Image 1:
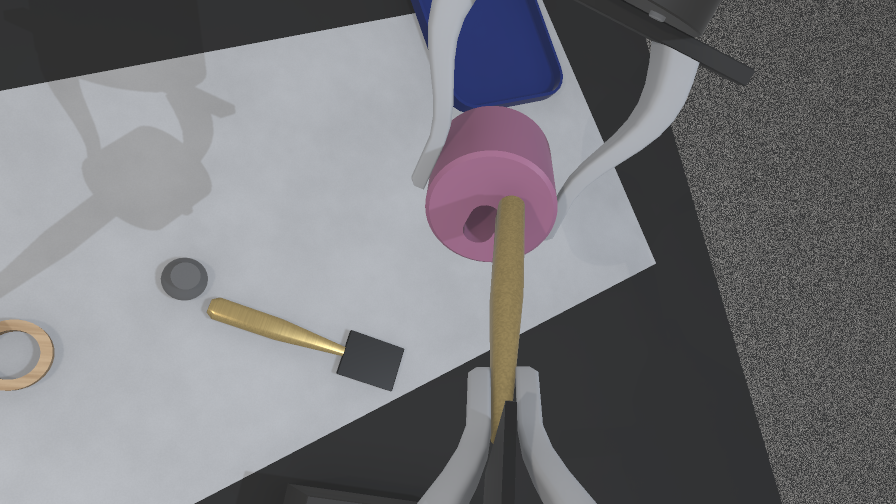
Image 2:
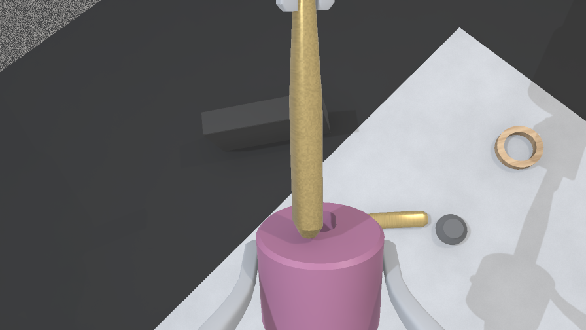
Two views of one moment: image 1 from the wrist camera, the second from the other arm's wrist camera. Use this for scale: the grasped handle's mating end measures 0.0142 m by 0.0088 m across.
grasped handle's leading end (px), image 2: [307, 233]
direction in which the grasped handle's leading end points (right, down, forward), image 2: [0.02, 0.96, 0.28]
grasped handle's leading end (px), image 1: [510, 205]
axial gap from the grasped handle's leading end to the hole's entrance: 2.1 mm
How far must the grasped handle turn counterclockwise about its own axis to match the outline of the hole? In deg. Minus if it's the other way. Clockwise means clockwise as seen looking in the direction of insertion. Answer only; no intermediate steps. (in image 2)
-18
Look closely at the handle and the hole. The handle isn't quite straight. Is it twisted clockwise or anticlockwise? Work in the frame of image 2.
anticlockwise
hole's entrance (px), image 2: [321, 220]
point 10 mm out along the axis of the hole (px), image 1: [481, 241]
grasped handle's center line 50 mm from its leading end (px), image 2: [305, 82]
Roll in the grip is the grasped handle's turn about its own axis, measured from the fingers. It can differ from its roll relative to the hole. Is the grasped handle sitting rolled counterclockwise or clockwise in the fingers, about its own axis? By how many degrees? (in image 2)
clockwise, 10°
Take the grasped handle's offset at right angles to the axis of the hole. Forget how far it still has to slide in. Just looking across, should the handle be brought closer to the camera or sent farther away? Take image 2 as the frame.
farther away
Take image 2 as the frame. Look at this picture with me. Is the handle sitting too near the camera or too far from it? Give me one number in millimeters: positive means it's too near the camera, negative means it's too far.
+12.2 mm
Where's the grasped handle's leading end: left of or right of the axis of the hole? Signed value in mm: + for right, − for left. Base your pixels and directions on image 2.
-4.9
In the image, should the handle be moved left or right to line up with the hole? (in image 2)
Right
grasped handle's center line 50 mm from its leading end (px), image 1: [505, 315]
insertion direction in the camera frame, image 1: [0.05, -0.60, 0.80]
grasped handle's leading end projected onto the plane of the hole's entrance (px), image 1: [510, 202]
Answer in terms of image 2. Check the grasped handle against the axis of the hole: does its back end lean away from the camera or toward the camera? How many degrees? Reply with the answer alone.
away, 5°
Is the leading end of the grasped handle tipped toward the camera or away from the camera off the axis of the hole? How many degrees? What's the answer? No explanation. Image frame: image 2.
toward, 5°
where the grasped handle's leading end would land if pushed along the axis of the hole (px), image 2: [307, 238]
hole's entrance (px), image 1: [481, 224]
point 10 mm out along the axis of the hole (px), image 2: [321, 196]
